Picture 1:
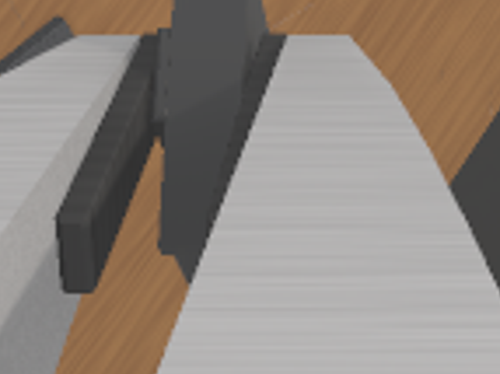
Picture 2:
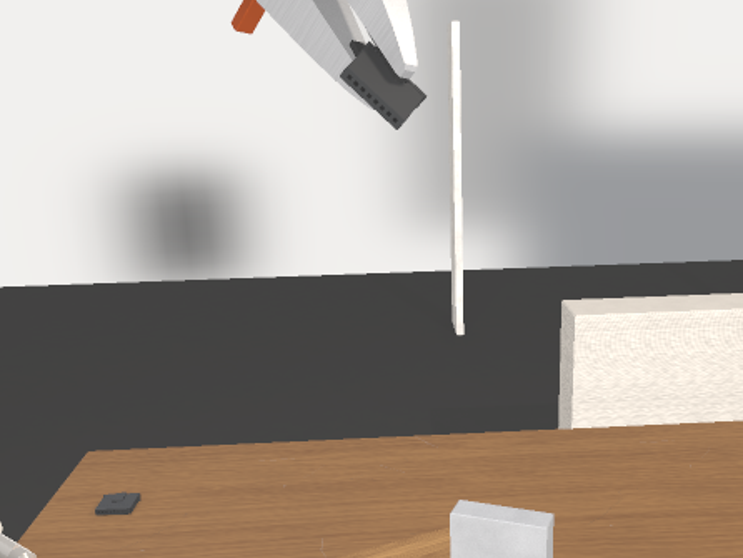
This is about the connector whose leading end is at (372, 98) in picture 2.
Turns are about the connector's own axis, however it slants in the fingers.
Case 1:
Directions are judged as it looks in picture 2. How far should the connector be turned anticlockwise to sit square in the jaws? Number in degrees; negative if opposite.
+3
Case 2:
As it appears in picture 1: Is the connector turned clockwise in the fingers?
No
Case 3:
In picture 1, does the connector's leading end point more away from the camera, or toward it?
Away
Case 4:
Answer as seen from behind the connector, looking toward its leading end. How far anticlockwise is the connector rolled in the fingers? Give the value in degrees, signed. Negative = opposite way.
+3
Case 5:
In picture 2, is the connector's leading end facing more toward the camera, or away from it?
Toward
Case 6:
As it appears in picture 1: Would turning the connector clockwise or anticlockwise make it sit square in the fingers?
Clockwise
